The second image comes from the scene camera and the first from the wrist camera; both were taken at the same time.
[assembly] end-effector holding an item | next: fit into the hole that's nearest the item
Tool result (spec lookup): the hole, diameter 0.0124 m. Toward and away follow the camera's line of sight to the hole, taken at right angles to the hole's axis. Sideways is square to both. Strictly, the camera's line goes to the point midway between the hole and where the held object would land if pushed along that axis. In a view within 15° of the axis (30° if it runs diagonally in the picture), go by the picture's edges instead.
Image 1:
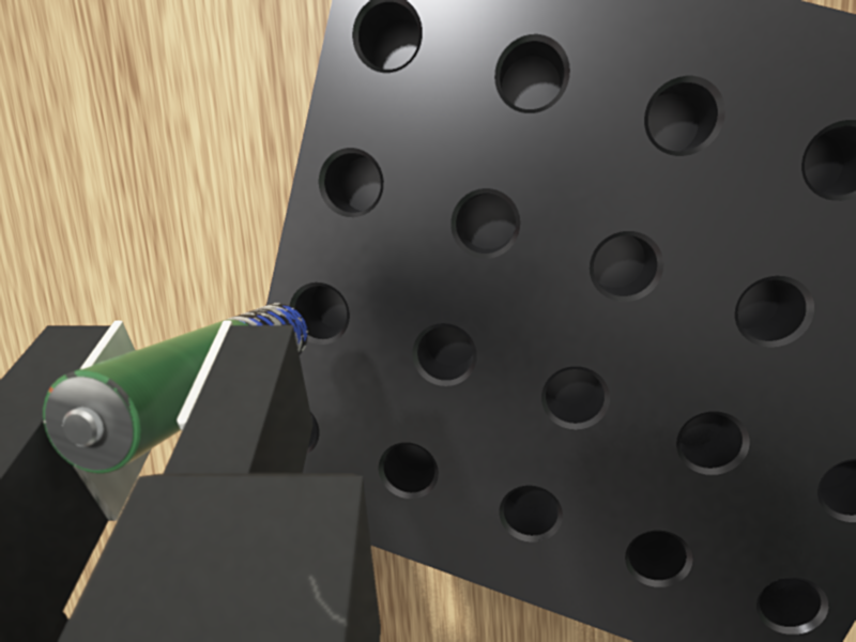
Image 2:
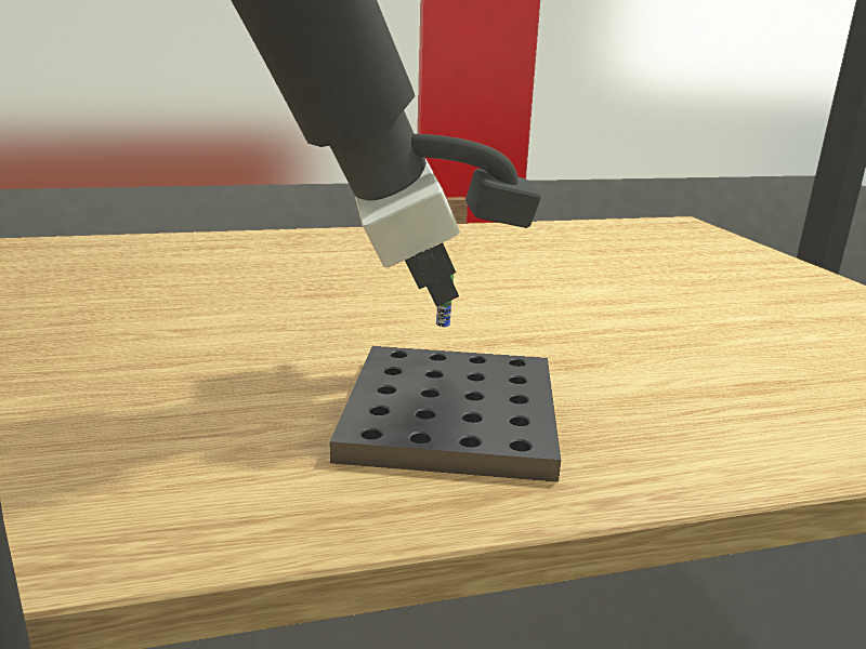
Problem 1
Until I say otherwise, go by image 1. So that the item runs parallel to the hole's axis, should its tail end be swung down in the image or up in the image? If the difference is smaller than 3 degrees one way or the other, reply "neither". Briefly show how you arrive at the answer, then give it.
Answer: Tip at (279, 332)
30 mm back along its center line: (176, 382)
If it were straight, that would be at (175, 390)
The difference has a component of 6.7 px up in the image
At about 8.31 px/mm, that's 6.7 / 8.31 = 0.8 mm
Its tail end leans asin(0.8 / 30) = 2° that way, so its tip points down in the image
Answer: neither
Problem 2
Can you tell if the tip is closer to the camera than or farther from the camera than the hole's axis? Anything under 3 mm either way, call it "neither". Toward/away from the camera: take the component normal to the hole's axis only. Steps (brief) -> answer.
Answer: Image 1: tip at (279, 332), hole at (319, 313)
Image 2: tip at (442, 324), hole at (437, 356)
Let g be the gap along the axis, d the offset away from image 1's camera, and s the offset downward in image 1
s ≈ -0.5 mm
In image 1 it looks 7.4 mm out along the axis: 0.4 g + 0.92 d = 7.4
In image 2 it looks 23.7 mm out along the axis: 0.91 g + 0.31 d - 0.27 s = 23.7
Solving: g = 27.2 mm, d = -3.8 mm
Answer: closer
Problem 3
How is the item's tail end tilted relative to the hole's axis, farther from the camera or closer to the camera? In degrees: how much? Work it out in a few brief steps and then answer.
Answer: If it were straight, the item would be seen about 28° from end-on
It's seen about 27° from end-on
Its tail end leans 28 - 27 = 1° closer to the camera, so its tip points farther from the camera
Answer: 1 degree closer
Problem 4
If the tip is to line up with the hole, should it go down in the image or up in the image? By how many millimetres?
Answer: 0.5 mm down
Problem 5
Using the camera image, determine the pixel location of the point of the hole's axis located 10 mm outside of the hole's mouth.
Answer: (301, 323)
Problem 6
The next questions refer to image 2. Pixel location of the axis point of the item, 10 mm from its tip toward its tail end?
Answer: (443, 311)
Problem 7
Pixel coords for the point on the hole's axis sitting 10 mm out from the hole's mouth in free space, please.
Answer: (438, 344)
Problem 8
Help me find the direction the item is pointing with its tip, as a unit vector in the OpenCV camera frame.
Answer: [-0.06, 0.93, 0.37]
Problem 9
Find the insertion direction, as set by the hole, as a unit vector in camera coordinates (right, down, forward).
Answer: [-0.03, 0.93, 0.37]
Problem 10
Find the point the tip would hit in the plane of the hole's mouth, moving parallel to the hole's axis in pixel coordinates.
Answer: (441, 358)
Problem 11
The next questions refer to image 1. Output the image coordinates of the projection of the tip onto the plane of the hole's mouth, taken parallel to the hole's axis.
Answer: (331, 304)
